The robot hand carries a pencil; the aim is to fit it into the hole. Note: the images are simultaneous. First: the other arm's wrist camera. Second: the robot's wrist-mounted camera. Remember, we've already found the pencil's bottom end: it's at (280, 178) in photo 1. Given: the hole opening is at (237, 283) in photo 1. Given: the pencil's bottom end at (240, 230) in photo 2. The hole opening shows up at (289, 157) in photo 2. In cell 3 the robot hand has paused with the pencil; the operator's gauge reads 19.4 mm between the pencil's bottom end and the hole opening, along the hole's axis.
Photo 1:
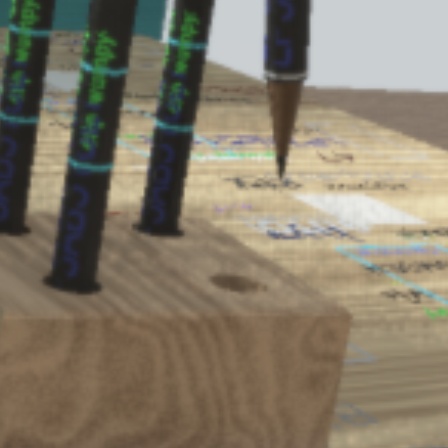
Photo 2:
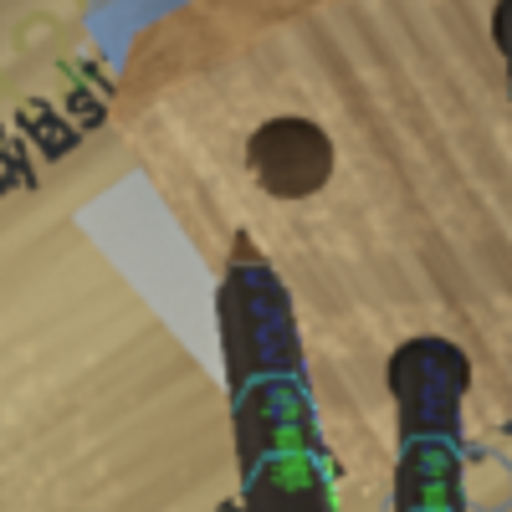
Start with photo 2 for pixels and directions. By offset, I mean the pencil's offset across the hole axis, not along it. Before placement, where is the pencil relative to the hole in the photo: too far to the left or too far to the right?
It's too far to the left.
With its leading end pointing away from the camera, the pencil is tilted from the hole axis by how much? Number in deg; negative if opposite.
6
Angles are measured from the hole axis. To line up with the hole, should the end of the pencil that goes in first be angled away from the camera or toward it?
toward
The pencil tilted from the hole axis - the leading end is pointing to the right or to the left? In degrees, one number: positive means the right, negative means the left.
-7
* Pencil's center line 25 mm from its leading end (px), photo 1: (287, 32)
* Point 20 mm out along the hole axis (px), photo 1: (257, 171)
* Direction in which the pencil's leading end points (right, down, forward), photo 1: [-0.03, 0.95, 0.31]
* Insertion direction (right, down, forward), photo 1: [-0.16, 0.96, 0.23]
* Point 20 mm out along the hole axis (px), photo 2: (280, 233)
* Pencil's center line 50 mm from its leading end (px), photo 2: (277, 431)
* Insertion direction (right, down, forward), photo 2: [0.00, -0.48, 0.88]
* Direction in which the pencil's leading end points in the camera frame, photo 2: [-0.13, -0.41, 0.90]
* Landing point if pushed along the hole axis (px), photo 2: (251, 156)
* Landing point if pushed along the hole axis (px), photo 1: (261, 287)
